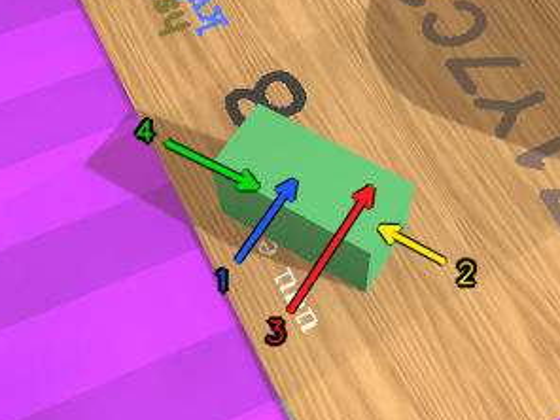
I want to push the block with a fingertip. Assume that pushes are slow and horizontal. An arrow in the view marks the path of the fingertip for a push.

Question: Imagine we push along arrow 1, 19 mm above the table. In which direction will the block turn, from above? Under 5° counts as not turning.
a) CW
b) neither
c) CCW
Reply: a
